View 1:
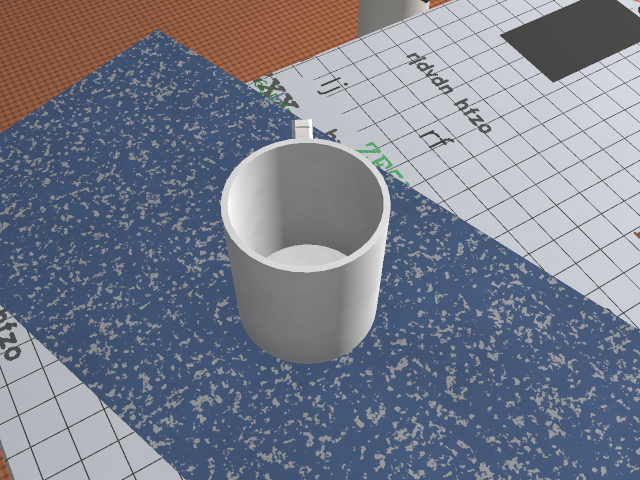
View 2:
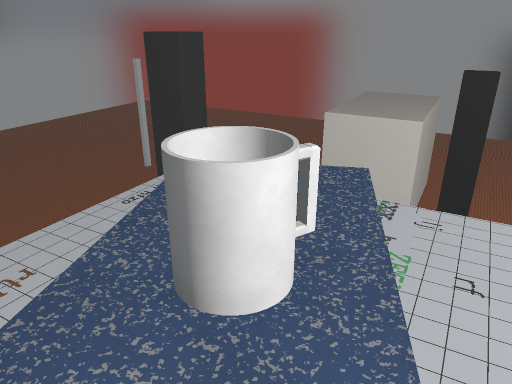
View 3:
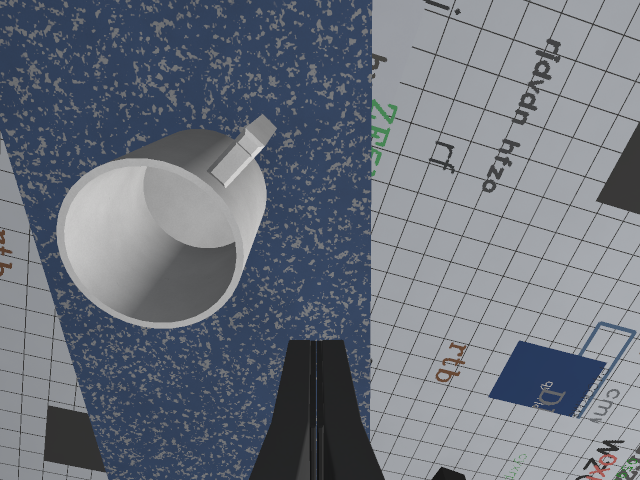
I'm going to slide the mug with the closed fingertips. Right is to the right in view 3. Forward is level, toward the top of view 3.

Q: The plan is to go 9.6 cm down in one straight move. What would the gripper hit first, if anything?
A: Nothing
